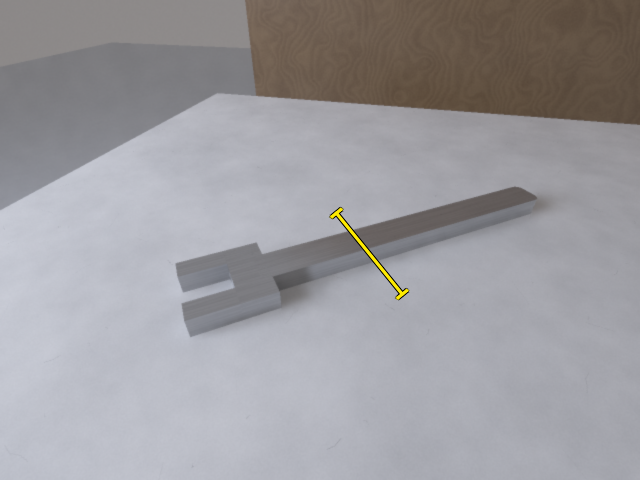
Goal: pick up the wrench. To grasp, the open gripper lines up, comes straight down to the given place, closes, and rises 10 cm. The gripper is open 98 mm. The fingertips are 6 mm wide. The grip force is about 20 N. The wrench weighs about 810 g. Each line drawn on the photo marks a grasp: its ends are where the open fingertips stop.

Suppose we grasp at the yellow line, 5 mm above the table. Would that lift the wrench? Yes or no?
Yes

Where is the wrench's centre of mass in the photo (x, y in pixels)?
(367, 244)
